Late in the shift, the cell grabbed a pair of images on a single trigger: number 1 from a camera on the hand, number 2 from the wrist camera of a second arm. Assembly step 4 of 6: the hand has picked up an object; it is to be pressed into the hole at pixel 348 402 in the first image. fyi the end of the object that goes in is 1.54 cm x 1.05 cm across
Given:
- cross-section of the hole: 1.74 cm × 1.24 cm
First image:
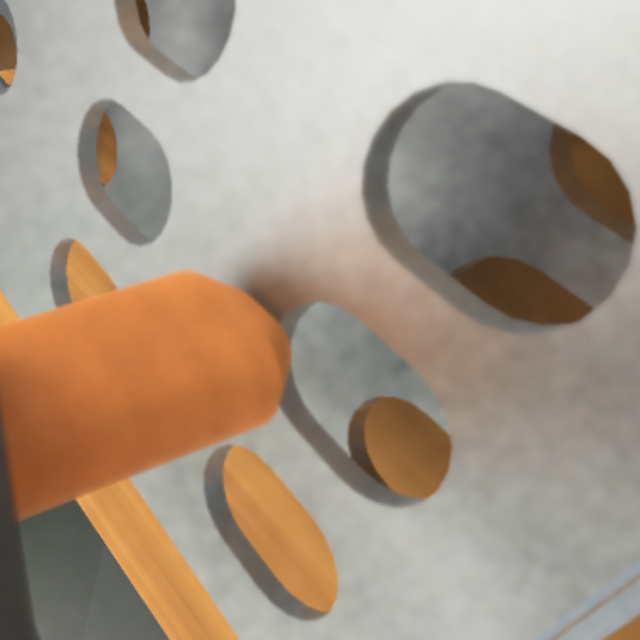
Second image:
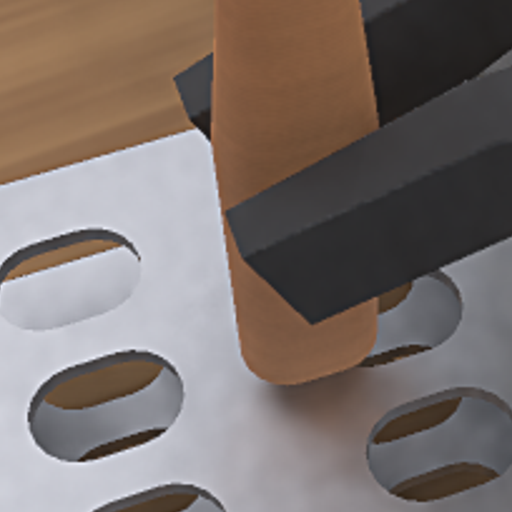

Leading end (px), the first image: (251, 335)
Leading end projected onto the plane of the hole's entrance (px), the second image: (310, 355)
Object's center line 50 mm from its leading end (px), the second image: (292, 77)
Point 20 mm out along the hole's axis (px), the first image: (128, 471)
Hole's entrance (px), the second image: (388, 313)
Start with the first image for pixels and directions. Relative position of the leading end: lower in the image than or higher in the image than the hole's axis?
Higher
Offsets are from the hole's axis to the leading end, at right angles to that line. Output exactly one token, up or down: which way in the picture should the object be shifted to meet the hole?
down
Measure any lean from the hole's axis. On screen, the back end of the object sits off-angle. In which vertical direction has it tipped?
Down
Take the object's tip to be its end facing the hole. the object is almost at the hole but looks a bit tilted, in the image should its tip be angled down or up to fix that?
its tip should be angled down.
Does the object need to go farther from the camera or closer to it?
Closer to the camera, by 7.4 mm.
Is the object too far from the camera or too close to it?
Too far from the camera, by 7.4 mm.
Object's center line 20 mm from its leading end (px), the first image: (52, 403)
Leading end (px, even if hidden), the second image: (310, 354)
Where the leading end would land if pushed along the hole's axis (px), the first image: (254, 334)
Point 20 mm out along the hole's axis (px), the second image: (380, 214)
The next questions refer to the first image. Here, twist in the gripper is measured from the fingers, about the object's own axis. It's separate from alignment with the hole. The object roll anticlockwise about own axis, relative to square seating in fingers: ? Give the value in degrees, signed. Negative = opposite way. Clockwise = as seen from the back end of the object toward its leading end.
0
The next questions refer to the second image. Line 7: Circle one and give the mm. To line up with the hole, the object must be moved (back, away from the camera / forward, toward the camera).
Back, away from the camera, 4.3 mm
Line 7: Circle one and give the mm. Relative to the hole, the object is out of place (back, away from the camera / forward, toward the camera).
Forward, toward the camera, 4.3 mm
